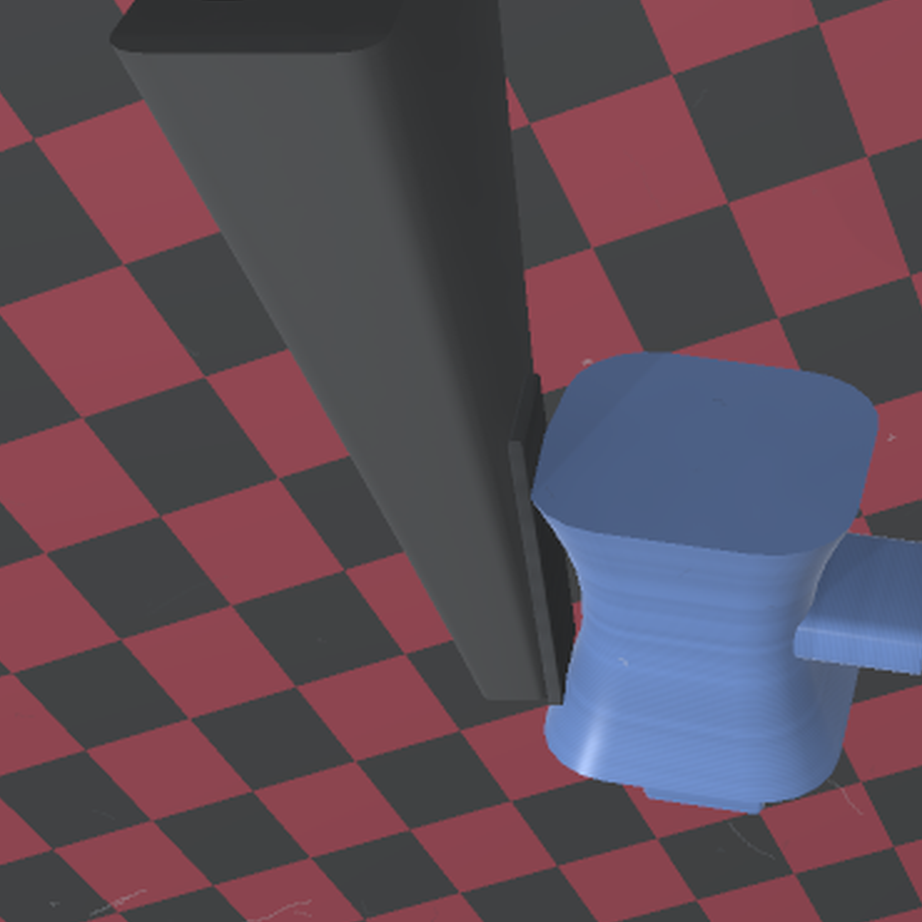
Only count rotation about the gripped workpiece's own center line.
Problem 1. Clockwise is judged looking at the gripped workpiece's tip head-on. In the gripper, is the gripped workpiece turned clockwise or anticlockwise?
anticlockwise
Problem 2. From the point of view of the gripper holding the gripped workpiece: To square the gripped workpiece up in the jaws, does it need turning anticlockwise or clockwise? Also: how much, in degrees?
8 deg anticlockwise
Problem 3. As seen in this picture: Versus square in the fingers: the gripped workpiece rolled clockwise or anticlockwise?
clockwise
